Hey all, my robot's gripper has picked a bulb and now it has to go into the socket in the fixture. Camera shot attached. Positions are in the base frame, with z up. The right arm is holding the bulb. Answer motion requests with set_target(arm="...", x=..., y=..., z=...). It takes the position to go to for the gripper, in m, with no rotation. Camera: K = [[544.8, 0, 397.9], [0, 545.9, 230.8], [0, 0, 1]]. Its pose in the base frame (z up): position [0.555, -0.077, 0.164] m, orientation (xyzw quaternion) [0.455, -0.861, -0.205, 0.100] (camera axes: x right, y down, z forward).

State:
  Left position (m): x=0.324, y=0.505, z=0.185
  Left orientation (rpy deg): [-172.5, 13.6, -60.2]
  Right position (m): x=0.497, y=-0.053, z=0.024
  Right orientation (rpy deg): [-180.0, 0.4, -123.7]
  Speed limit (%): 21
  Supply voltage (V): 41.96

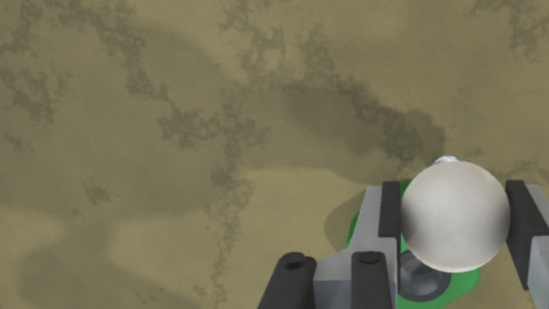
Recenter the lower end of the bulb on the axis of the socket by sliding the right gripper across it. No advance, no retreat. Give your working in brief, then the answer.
Now at x=0.497, y=-0.053, z=0.024
Move by x=-0.027, y=0.029, z=0.000
x: 0.497 - 0.027 = 0.470
y: -0.053 + 0.029 = -0.024
z: 0.024 + 0.000 = 0.024
=> set_target(arm="right", x=0.470, y=-0.024, z=0.024)
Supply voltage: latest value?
41.96 V
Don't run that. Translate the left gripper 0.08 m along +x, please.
set_target(arm="left", x=0.404, y=0.505, z=0.185)
